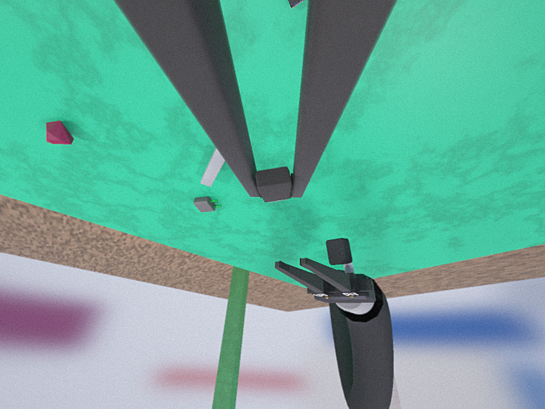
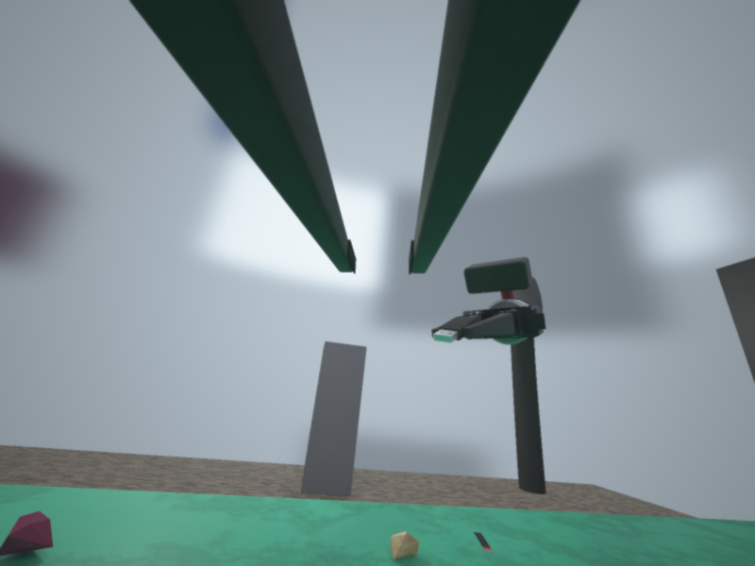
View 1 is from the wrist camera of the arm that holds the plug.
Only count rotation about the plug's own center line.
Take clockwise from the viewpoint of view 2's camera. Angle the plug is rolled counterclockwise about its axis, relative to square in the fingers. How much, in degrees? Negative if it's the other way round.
-9.8

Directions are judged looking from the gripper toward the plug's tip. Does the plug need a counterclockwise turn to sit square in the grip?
no

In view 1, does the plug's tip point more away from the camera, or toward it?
away
